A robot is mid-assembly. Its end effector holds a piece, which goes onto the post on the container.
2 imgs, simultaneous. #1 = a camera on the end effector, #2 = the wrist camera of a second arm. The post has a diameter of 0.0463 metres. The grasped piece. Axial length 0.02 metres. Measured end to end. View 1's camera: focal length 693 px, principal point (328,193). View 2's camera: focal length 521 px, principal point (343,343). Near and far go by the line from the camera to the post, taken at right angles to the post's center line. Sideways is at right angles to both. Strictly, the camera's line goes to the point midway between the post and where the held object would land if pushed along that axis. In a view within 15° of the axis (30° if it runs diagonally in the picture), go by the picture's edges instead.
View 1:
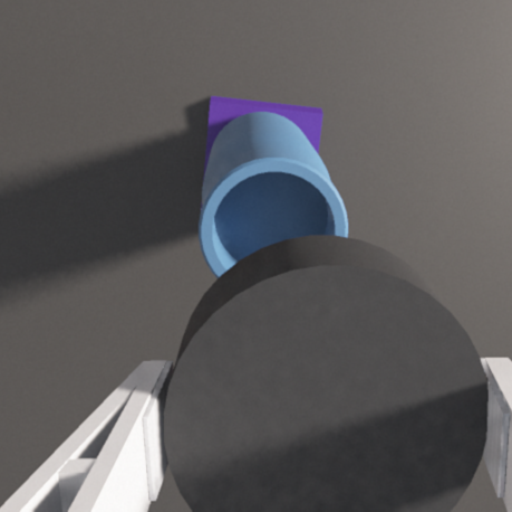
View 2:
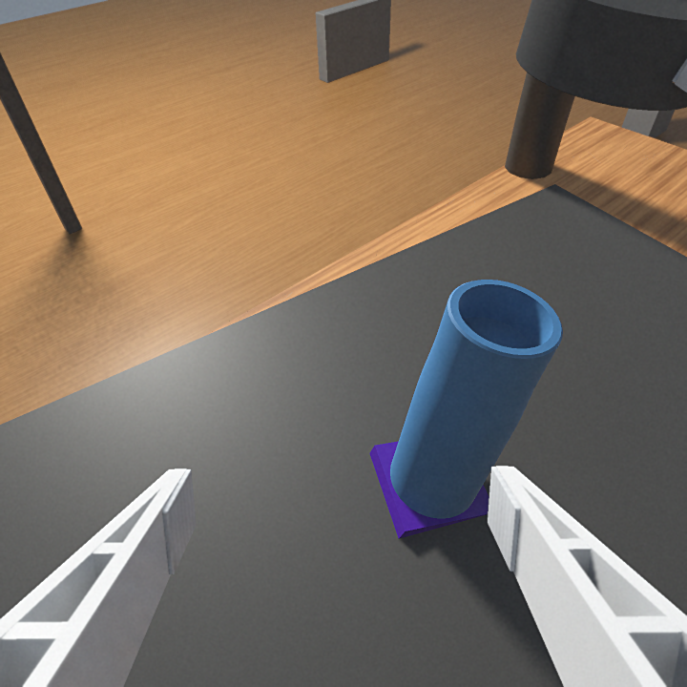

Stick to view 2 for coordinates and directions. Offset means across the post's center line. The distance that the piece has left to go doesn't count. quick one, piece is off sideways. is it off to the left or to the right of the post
to the left
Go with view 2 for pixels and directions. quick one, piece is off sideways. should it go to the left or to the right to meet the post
to the right
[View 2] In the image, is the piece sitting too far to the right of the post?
No
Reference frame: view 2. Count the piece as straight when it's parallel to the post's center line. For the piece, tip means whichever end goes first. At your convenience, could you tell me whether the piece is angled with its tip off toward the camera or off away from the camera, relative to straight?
Away
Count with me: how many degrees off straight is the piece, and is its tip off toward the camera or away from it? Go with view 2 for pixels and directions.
3 degrees, away from the camera.
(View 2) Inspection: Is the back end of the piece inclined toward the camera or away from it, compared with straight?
The back end is inclined 3° toward the camera.
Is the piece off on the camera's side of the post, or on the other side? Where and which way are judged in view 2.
the other side
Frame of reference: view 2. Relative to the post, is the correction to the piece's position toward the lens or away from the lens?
Toward the lens
